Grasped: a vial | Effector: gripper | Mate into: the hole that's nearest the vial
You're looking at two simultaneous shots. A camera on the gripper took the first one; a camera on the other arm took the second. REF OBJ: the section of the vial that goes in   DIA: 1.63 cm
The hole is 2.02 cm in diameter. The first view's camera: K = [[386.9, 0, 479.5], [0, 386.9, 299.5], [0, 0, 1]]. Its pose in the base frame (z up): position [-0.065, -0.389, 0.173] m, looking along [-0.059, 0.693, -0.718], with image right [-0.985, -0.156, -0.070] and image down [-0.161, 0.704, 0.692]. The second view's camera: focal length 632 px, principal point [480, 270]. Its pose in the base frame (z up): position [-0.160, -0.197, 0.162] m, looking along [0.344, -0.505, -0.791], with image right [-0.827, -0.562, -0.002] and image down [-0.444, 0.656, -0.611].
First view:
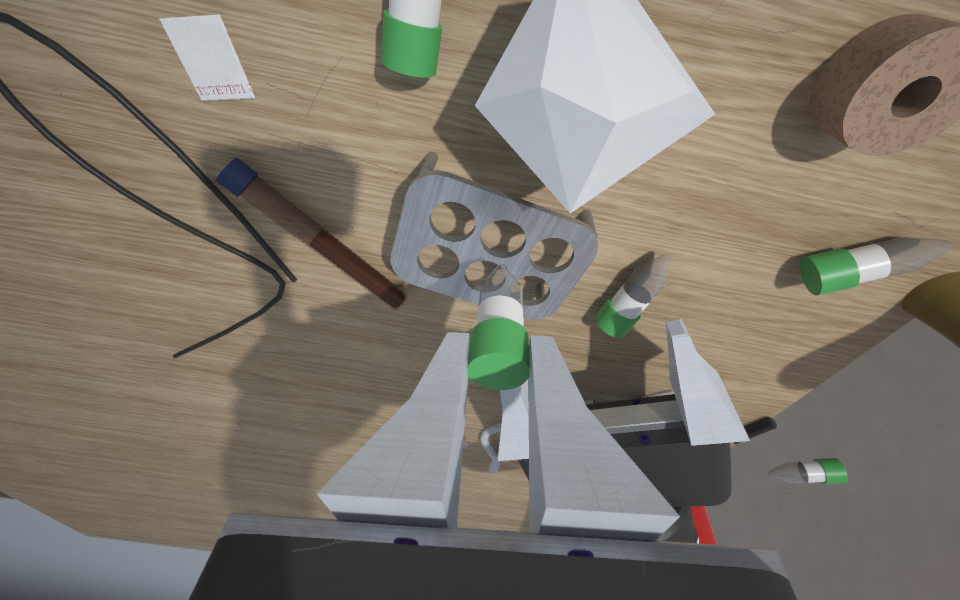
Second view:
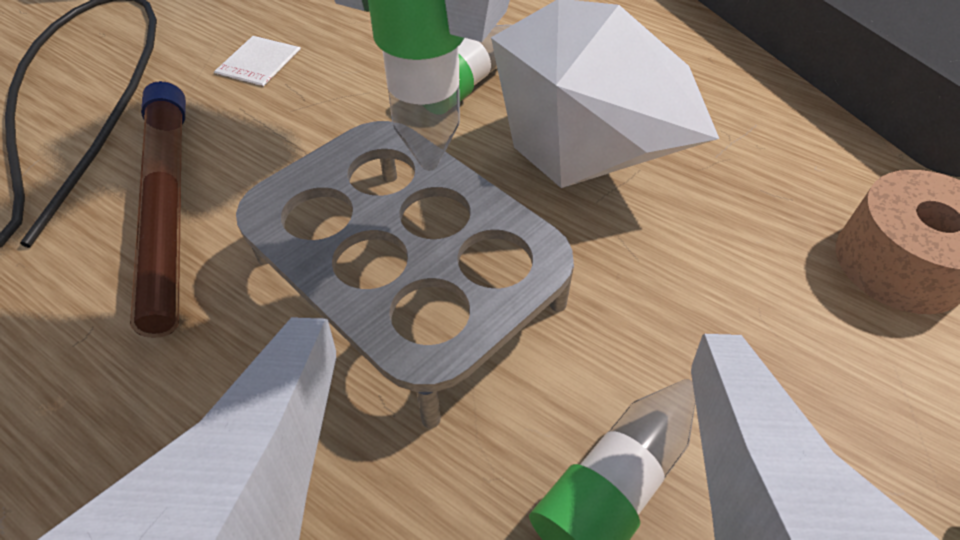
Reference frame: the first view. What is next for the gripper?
It's lined up and straight, so slide it straight in.
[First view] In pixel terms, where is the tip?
[501, 267]
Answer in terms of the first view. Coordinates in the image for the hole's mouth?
[503, 239]
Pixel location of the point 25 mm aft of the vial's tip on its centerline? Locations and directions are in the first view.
[500, 311]
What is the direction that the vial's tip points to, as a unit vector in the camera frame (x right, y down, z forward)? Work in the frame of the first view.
[0.06, -0.69, 0.72]
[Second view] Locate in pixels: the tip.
[429, 165]
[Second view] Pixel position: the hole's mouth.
[435, 212]
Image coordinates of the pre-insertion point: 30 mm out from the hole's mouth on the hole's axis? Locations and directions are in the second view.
[427, 128]
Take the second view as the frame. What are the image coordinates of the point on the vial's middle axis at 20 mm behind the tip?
[424, 101]
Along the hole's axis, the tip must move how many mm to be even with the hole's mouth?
18.5 mm
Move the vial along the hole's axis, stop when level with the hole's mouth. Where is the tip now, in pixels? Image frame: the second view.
[433, 214]
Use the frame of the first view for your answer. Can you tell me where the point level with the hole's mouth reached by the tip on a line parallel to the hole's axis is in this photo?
[503, 241]
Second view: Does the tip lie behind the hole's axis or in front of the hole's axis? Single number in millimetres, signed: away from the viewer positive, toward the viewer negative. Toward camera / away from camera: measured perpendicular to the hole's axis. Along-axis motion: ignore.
-0.7
